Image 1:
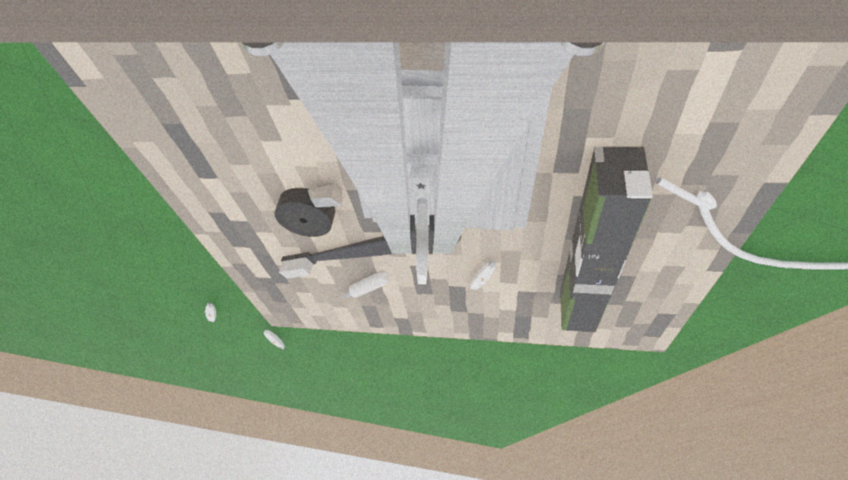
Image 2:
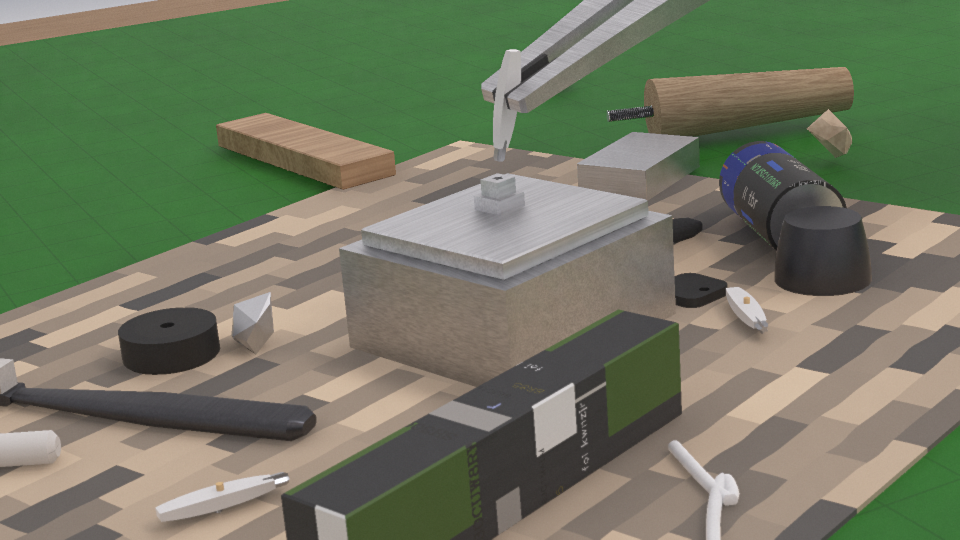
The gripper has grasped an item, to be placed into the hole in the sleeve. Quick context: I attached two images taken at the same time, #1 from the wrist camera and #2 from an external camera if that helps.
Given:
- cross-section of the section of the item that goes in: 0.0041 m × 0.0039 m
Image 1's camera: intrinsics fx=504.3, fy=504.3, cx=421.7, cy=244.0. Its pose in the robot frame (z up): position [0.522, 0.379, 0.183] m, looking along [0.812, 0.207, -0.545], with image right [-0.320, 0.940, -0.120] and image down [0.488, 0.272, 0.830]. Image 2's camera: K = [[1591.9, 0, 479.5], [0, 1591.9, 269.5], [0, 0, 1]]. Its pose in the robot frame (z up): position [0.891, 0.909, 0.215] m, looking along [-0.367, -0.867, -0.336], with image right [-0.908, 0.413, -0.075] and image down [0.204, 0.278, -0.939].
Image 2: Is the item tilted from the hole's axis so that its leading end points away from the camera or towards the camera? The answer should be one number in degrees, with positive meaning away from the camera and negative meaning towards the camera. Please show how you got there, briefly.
If it were straight, the item would be seen about 74° from end-on
It's seen about 76° from end-on
Its rear end leans 76 - 74 = 2° away from the camera, so its leading end points towards the camera
=> -2
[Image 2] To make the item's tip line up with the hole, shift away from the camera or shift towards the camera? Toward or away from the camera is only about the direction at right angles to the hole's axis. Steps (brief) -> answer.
Image 2: leading end at [499, 160], hole at [497, 178]
Image 1: leading end at [422, 199], hole at [420, 186]
Let g be the gap along the axis, d the offset away from image 2's camera, and s the offset to the right in image 2
s ≈ 0.9 mm
In image 2 it looks 6.1 mm out along the axis: 0.96 g + 0.28 d = 6.1
In image 1 it looks 1.3 mm across the axis (right is positive): -0.8 d + 0.6 s = 1.3
Solving: g = 6.6 mm, d = -1.0 mm
=> away
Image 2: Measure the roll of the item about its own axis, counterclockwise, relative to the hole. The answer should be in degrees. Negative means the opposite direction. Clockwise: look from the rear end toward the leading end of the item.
-4
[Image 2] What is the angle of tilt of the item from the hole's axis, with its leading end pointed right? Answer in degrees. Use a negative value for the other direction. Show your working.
Leading end at [499, 160]
30 mm back along its center line: [509, 77]
If it were straight, that would be at [492, 77]
The difference has a component of 16.9 px right
At about 2.89 px/mm, that's 16.9 / 2.89 = 5.8 mm
Its rear end leans asin(5.8 / 30) = 11° that way, so its leading end points left
=> -11
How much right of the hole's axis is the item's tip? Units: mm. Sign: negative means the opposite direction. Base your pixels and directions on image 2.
0.9
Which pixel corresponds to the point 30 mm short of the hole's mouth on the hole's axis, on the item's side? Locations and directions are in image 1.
[410, 249]
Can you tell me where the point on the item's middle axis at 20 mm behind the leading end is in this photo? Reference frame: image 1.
[422, 237]
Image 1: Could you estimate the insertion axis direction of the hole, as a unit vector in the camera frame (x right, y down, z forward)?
[0.12, -0.83, 0.55]
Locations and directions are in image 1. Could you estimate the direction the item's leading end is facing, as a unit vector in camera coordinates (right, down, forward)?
[0.00, -0.74, 0.67]
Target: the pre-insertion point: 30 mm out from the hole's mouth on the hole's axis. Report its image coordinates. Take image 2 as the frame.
[491, 95]
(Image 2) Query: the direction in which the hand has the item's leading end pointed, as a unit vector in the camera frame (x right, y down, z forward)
[-0.12, 0.94, 0.32]
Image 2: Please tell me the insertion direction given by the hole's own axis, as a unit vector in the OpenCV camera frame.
[0.07, 0.94, 0.34]
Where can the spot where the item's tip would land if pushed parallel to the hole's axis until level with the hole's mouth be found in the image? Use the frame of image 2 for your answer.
[500, 178]
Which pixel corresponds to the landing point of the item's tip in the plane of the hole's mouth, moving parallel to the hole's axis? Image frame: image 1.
[424, 186]
